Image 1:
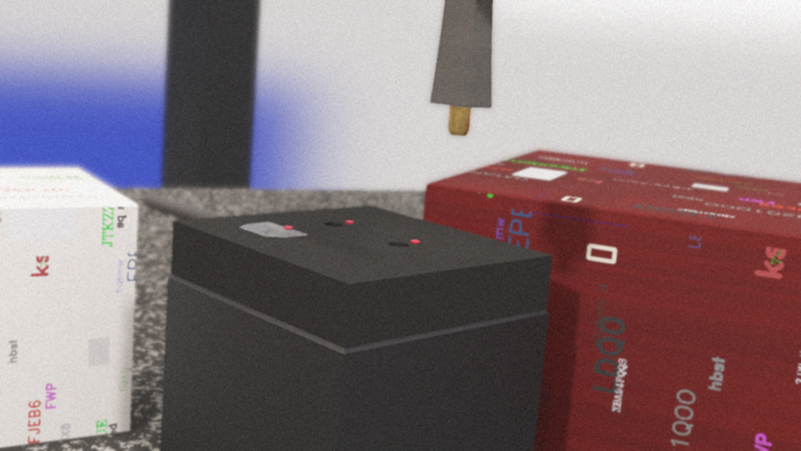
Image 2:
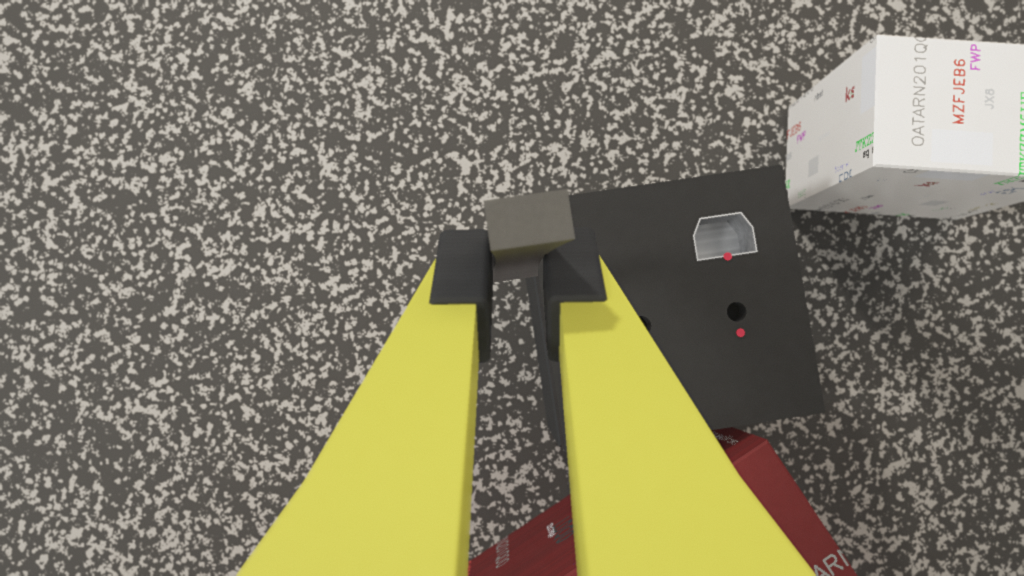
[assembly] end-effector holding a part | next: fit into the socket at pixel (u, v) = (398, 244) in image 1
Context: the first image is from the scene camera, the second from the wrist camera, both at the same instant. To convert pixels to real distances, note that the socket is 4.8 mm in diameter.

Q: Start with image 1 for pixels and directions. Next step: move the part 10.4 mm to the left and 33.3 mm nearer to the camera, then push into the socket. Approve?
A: Not yet. That move goes the wrong way. Shift the part 10.4 mm to the left and 33.3 mm further from the camera. Then slide it straight in.
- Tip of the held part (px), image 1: (458, 135)
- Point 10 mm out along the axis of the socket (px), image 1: (402, 201)
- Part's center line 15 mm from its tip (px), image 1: (464, 57)
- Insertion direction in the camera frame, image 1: [-0.08, 0.98, 0.19]
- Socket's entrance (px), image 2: (641, 325)
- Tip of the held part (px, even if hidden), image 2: (507, 266)
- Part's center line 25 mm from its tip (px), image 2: (513, 253)
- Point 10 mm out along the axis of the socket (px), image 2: (649, 324)
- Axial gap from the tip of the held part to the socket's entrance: 29.6 mm
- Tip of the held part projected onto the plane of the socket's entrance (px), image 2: (506, 278)
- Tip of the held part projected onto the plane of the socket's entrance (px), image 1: (444, 283)

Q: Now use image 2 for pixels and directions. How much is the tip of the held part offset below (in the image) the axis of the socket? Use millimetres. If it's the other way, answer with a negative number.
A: -11.5
